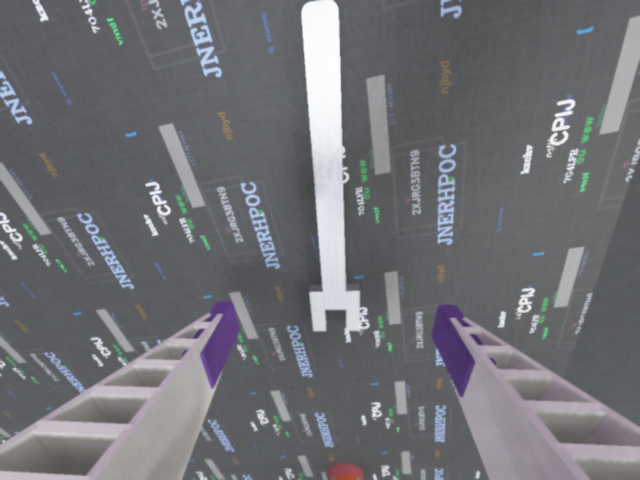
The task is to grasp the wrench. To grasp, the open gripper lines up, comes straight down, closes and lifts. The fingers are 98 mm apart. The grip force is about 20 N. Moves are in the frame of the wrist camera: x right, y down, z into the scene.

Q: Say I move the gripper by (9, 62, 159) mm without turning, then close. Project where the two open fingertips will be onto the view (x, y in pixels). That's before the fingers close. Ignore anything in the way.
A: (291, 327) and (376, 329)

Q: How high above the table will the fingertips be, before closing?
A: 9 mm

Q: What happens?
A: It swings in the fingers, since they grip too far from its center of mass.
